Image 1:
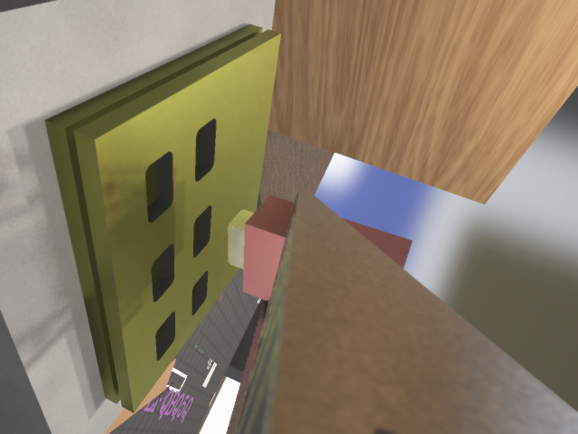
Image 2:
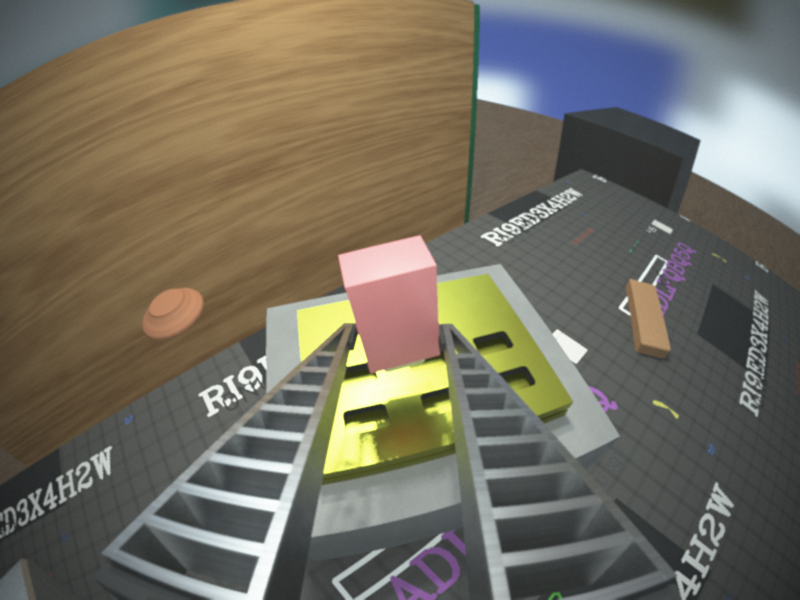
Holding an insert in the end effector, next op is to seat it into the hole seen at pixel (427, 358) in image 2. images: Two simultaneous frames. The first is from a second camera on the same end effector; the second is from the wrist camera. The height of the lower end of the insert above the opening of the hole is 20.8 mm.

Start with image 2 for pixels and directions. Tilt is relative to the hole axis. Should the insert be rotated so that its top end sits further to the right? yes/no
yes
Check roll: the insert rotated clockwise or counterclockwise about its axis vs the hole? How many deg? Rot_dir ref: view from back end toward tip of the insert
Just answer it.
0°
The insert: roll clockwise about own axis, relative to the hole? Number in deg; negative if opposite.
0
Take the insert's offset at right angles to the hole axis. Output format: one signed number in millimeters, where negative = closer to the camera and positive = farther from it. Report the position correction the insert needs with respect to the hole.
16.9
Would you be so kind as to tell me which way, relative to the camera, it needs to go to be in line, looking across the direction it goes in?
Away from the camera
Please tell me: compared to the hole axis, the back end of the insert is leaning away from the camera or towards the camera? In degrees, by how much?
Towards, 3°
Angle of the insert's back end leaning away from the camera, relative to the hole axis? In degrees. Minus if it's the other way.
-3
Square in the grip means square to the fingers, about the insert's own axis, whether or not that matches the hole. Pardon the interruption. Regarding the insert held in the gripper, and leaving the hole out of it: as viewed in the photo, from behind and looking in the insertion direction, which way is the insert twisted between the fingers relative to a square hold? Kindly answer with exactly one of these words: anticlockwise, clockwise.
anticlockwise
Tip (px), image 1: (235,236)
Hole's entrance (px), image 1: (202,231)
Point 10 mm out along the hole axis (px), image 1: (223,240)
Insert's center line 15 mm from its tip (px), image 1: (271,249)
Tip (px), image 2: (402,359)
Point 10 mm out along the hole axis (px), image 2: (428,347)
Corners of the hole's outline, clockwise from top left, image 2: (404,353), (442,345), (450,363), (411,373)
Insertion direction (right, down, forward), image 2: [0.03, 0.74, 0.67]
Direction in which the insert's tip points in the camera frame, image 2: [0.10, 0.71, 0.70]
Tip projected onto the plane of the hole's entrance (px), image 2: (403,383)
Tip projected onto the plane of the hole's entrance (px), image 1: (186,216)
